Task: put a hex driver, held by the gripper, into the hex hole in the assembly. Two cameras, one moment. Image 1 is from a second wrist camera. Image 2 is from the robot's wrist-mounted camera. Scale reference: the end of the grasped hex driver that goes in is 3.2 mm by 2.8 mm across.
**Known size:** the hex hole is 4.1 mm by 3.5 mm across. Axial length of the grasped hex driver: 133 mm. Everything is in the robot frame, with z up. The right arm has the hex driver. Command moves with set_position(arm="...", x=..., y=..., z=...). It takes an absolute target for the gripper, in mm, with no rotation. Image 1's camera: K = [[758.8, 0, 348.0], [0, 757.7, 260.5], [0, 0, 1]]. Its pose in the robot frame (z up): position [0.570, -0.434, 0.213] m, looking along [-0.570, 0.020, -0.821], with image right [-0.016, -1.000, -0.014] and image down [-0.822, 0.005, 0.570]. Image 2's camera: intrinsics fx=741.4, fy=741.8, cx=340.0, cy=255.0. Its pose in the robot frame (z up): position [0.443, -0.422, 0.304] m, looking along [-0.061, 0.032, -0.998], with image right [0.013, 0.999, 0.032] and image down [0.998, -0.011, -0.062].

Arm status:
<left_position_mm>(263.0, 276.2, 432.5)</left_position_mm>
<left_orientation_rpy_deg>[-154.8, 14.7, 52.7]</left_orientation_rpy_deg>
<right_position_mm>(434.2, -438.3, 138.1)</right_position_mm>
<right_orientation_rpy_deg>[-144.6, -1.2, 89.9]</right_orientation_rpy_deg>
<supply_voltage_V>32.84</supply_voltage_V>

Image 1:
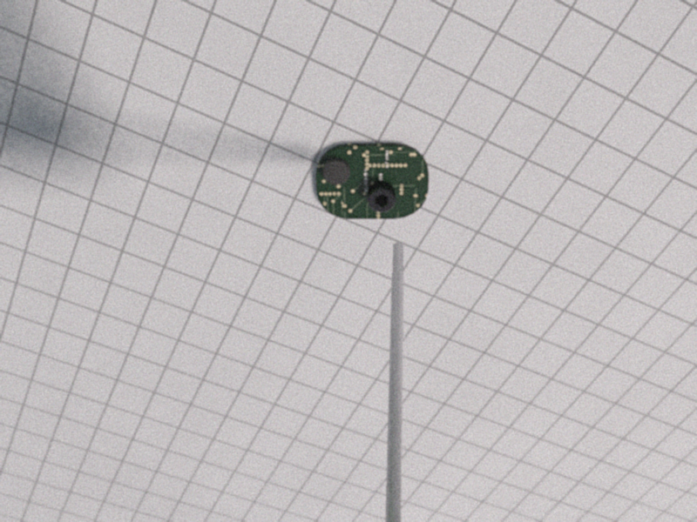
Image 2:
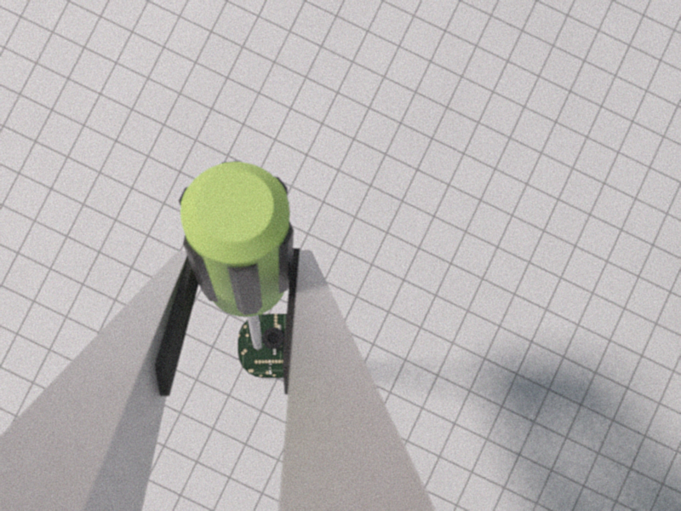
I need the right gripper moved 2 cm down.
set_position(arm="right", x=434.2, y=-438.3, z=118.1)

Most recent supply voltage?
32.84 V
